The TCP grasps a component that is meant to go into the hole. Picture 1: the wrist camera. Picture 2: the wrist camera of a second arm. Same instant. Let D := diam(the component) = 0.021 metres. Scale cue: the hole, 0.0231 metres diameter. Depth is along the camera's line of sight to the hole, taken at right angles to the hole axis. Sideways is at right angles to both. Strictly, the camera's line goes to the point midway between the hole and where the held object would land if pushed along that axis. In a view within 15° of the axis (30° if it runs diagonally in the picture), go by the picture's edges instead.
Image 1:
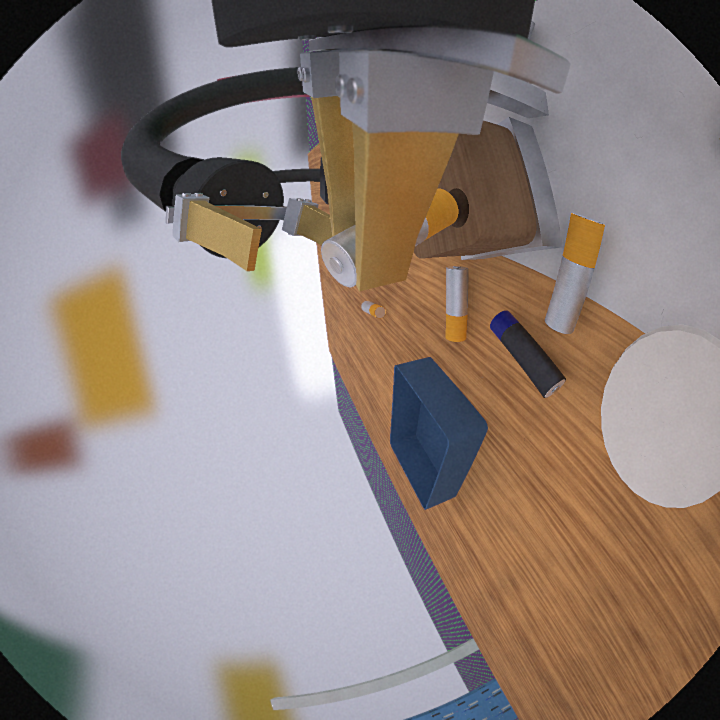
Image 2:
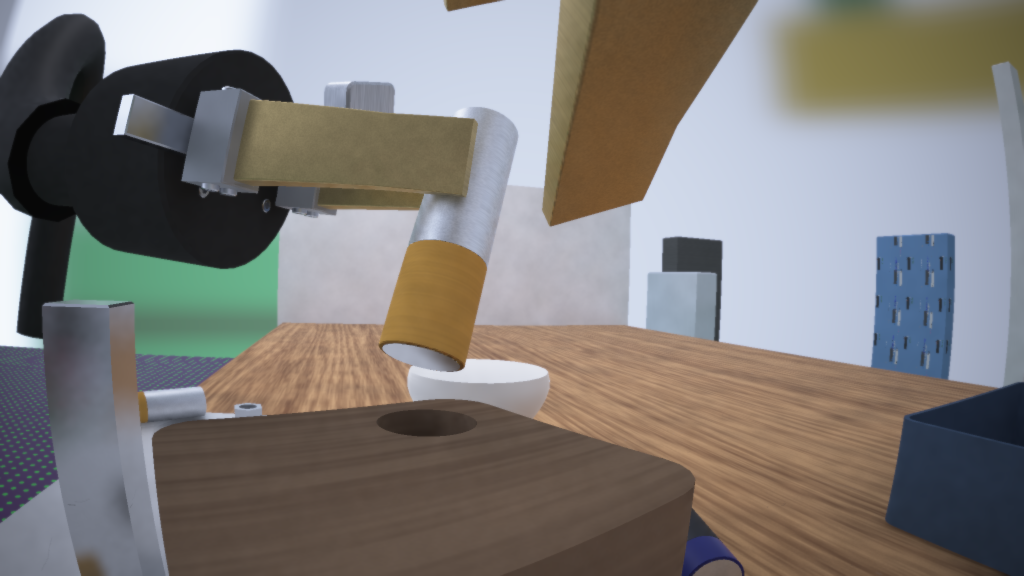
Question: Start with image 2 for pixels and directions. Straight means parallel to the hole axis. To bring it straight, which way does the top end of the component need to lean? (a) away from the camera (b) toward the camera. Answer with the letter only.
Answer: b
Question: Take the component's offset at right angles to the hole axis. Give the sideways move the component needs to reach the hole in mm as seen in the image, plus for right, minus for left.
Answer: +1.4 mm
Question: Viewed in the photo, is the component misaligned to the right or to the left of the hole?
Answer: Left
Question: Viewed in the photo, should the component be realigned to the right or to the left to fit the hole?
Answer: Right
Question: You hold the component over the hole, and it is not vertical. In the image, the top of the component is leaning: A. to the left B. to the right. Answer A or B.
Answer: B
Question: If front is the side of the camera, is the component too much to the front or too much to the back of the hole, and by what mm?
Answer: Too much to the back, 5.6 mm.
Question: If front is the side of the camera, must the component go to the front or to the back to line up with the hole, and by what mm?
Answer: To the front, 5.6 mm.
